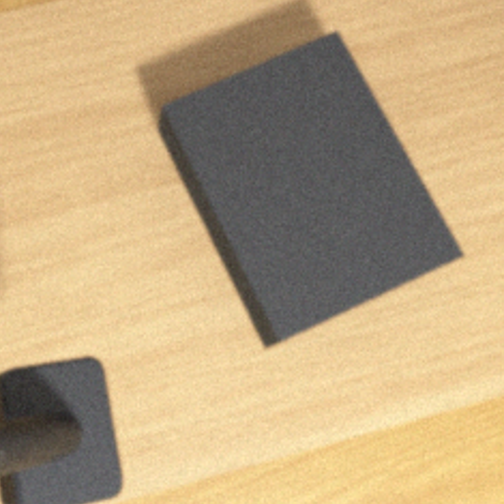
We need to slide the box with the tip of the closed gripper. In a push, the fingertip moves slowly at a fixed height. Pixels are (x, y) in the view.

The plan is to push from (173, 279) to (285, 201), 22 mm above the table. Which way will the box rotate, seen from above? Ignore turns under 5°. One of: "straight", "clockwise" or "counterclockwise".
straight
